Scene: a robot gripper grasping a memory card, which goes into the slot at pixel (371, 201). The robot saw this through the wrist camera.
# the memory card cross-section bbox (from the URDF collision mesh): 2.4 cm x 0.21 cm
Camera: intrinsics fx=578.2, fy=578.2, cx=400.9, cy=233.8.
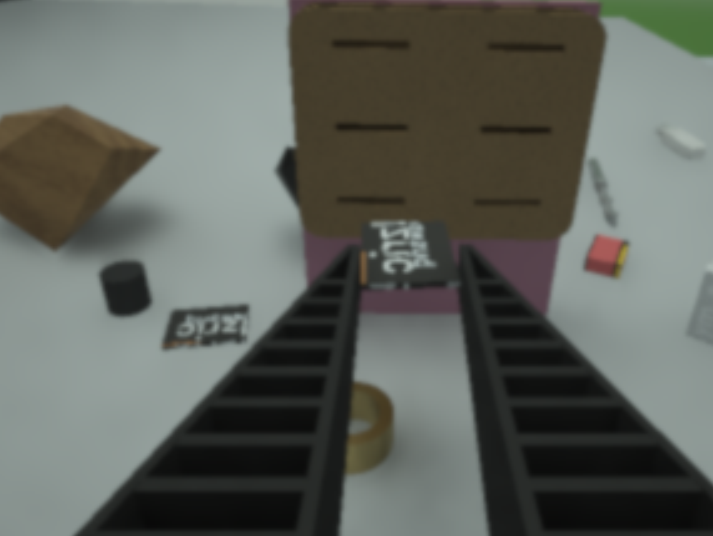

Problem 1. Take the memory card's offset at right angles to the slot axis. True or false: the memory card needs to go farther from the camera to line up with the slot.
True

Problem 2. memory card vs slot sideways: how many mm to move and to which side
10.3 mm, left

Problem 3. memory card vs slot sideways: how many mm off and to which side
10.3 mm, right

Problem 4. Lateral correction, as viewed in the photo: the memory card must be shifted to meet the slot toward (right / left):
Left
